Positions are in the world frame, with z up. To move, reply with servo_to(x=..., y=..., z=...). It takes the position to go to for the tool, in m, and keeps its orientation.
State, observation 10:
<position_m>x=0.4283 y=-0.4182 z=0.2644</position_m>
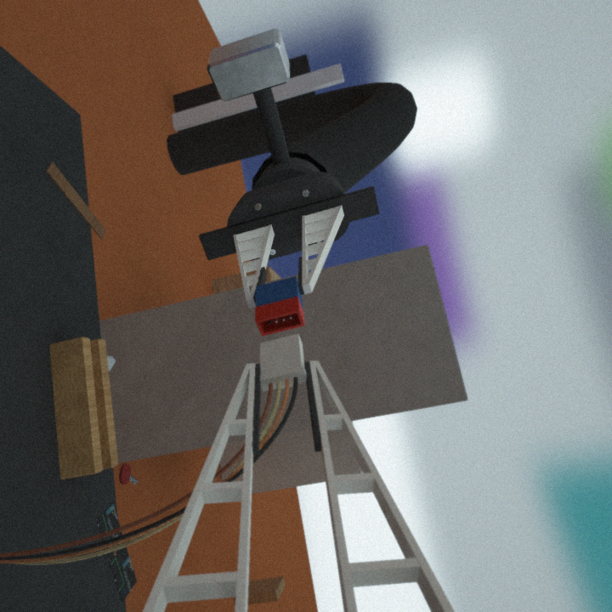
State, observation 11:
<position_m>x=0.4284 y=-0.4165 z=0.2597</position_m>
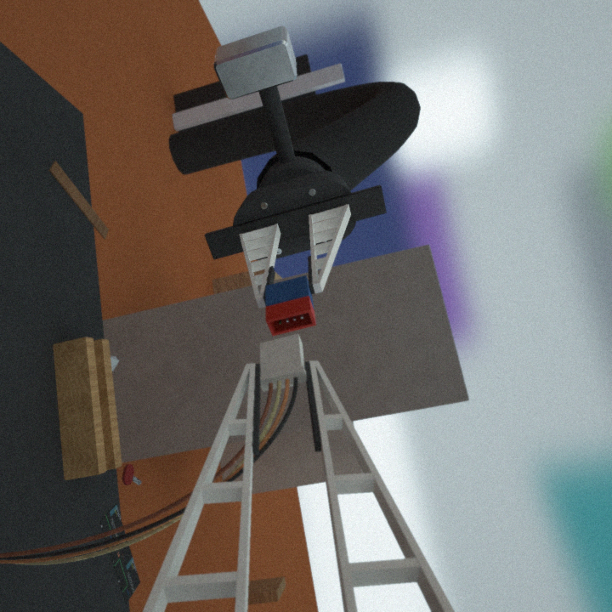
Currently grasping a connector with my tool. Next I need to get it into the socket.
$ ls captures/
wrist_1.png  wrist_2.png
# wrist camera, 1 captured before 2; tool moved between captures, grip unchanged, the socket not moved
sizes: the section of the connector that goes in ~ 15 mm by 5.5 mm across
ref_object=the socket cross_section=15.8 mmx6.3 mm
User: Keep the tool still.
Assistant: servo_to(x=0.4284, y=-0.4165, z=0.2597)
